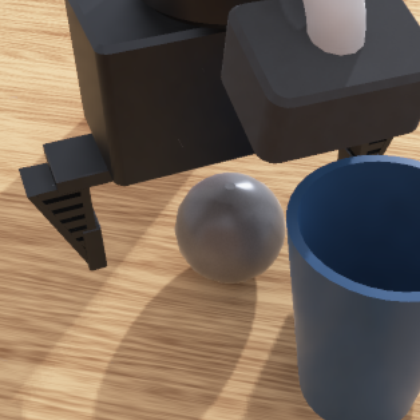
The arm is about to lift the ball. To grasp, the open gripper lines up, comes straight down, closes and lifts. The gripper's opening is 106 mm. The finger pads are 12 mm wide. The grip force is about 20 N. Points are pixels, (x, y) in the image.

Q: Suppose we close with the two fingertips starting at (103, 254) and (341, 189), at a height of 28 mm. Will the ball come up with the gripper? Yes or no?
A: Yes
